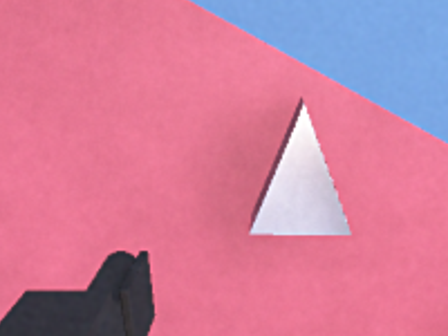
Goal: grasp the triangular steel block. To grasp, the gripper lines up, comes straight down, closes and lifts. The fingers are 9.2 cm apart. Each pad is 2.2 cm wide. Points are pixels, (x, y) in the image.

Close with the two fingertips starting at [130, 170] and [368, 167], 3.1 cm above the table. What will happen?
The fingers miss it, and close on air.
